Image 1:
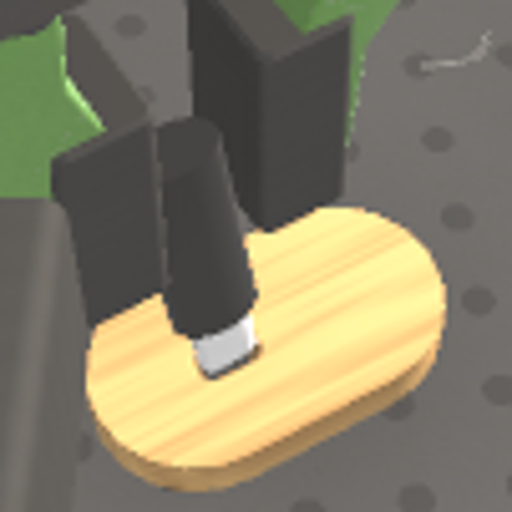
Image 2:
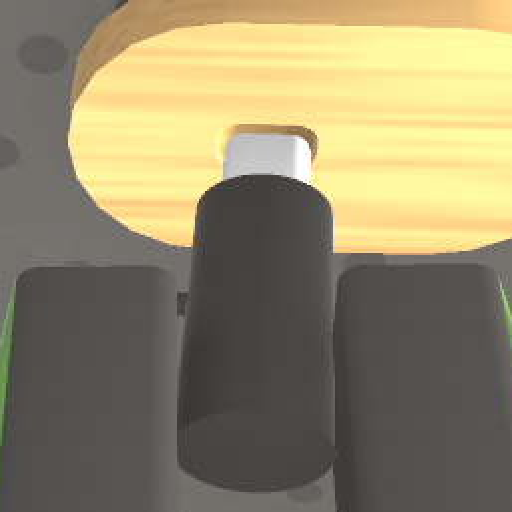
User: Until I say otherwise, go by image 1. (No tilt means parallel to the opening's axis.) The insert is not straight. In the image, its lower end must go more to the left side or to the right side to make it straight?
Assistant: left
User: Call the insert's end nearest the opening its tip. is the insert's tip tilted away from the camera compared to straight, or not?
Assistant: no
